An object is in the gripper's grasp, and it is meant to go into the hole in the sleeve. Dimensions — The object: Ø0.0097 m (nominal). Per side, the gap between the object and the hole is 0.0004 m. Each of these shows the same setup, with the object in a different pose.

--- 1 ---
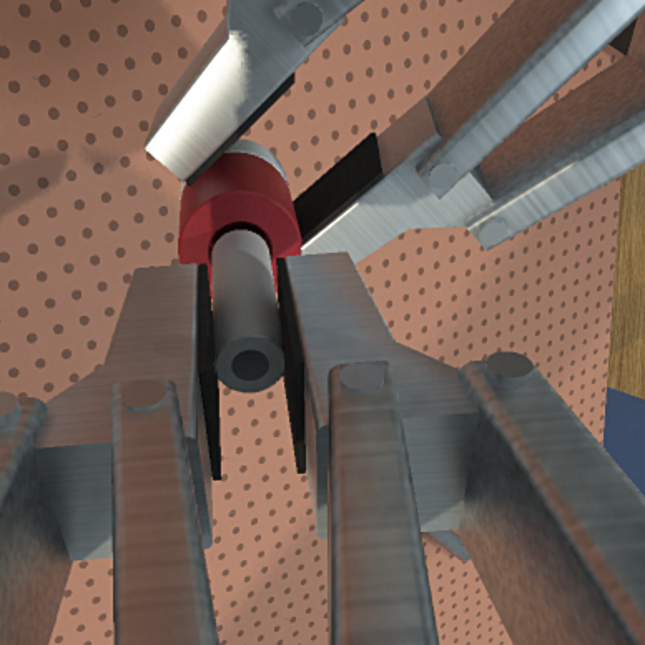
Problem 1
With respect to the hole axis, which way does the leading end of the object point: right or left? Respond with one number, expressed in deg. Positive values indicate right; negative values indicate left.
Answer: 0

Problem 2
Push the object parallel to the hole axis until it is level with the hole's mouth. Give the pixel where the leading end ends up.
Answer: (240, 251)

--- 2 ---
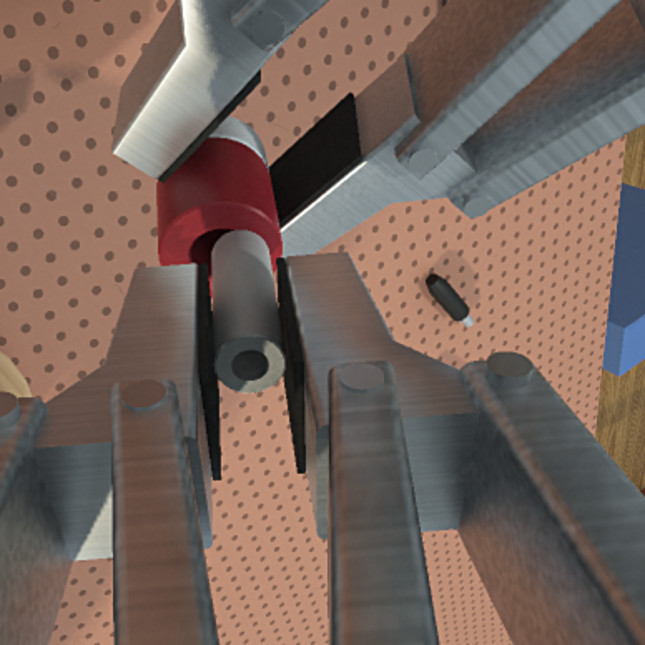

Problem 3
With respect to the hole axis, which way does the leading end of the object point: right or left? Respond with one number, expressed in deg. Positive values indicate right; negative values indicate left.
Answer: 1

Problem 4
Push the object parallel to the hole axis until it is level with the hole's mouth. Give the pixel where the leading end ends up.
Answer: (239, 251)
